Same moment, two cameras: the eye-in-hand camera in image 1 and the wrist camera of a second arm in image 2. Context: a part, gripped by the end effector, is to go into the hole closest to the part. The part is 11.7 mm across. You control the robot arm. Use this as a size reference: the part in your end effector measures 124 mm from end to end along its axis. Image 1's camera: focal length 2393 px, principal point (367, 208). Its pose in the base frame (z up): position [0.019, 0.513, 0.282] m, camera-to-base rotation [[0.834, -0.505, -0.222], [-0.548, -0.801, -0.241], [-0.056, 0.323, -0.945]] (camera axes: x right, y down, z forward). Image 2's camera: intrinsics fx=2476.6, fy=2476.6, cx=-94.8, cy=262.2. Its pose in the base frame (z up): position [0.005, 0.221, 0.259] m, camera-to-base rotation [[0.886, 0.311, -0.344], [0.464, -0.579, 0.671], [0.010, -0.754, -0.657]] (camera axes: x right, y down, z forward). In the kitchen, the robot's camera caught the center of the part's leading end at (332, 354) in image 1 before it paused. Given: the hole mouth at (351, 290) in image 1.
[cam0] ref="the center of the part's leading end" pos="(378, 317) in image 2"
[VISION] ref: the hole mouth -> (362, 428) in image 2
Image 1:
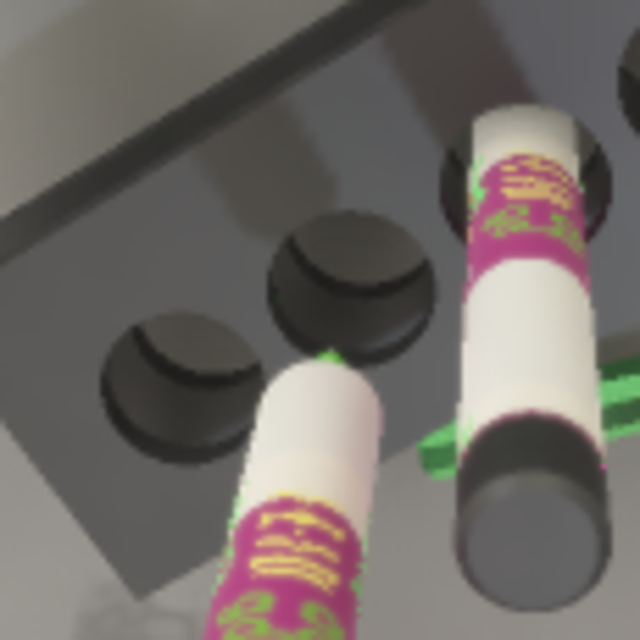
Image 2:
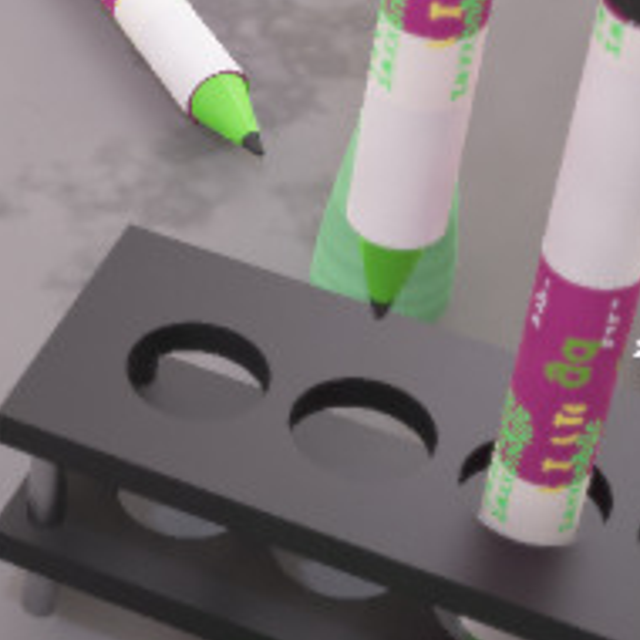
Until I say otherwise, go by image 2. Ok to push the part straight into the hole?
Yes. It's lined up and straight, so push it straight in.
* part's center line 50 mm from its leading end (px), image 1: (289, 585)
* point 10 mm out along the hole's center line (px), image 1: (345, 324)
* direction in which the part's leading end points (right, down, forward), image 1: [0.06, -0.32, 0.94]
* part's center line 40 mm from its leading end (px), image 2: (427, 49)
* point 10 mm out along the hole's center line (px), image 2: (373, 370)
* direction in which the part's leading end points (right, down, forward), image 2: [-0.01, 0.75, 0.66]
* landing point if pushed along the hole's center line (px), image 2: (358, 424)
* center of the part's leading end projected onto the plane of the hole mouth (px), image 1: (343, 290)
